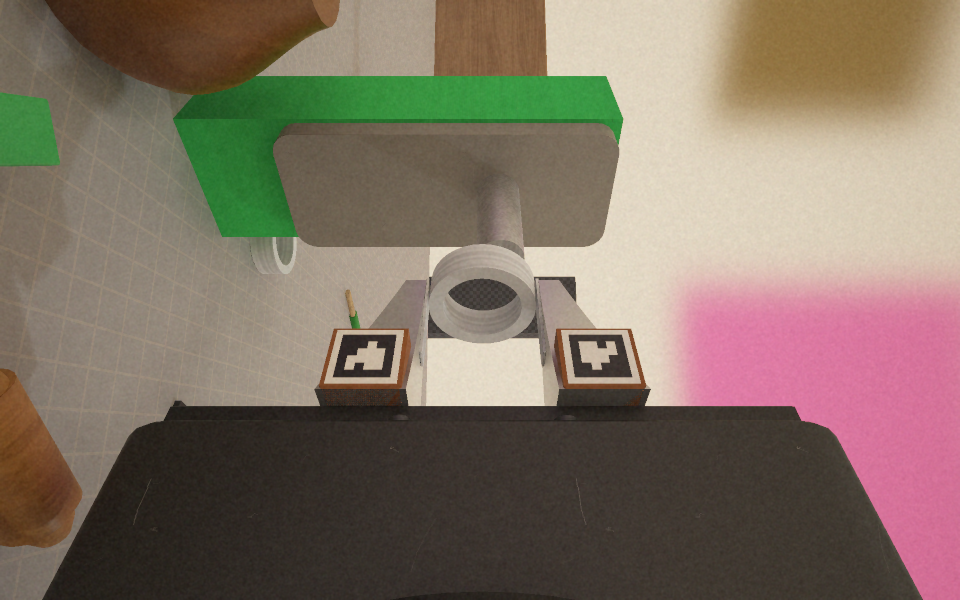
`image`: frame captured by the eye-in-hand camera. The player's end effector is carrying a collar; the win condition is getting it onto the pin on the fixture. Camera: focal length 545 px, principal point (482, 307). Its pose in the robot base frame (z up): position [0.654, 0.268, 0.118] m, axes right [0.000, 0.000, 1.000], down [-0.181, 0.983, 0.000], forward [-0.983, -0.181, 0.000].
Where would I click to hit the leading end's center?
(482, 284)
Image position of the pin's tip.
(500, 259)
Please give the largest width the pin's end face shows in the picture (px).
48 px
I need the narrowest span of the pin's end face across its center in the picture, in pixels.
37 px
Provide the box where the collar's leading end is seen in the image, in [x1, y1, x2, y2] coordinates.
[431, 243, 534, 319]
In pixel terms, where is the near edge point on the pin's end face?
(500, 239)
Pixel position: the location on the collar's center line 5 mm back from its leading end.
(482, 295)
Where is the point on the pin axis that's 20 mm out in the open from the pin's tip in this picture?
(502, 307)
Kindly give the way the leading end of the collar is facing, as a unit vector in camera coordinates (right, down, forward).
[0.01, -0.70, 0.71]
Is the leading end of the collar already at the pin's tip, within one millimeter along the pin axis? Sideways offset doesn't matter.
No
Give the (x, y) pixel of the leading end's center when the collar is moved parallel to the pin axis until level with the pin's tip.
(482, 272)
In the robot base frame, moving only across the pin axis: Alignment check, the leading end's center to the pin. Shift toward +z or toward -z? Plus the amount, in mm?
+z, 5.2 mm
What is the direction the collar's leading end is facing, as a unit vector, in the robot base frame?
[-0.57, -0.82, 0.01]
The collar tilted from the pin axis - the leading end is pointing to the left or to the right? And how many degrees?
Right, 1°
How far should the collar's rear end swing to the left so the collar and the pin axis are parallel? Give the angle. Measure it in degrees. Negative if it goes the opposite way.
-1
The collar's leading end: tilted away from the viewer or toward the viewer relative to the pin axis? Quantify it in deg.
0°
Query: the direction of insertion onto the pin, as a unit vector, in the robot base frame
[-0.57, -0.82, 0.00]
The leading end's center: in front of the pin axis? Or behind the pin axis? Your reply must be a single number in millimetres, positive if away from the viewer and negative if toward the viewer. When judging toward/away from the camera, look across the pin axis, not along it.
+5.0
